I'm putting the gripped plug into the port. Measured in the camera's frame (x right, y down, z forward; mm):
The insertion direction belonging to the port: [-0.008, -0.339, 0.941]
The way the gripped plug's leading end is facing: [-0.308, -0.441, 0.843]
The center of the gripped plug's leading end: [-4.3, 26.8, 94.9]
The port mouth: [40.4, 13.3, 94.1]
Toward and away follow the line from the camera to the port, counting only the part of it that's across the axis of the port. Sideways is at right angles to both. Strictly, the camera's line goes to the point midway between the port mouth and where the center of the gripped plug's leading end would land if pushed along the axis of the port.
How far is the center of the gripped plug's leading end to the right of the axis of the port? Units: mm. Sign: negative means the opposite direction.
-46

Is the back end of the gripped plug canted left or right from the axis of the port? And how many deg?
Right, 13.7°

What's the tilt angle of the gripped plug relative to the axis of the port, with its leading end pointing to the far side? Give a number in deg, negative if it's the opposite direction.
-13.4
